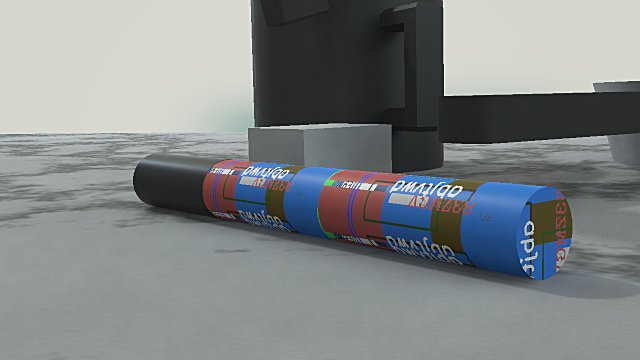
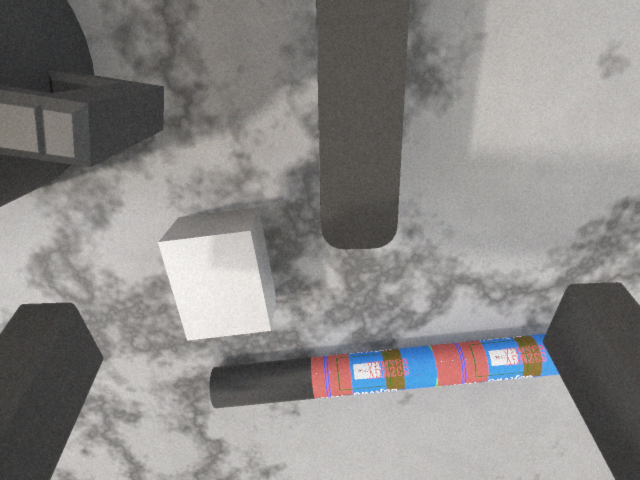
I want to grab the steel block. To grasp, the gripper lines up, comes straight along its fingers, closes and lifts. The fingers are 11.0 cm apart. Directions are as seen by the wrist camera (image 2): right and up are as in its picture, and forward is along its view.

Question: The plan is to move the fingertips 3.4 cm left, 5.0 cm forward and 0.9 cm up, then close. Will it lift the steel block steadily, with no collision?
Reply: Yes

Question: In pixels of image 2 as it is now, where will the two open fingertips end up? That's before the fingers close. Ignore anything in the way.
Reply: [69, 275] and [379, 263]
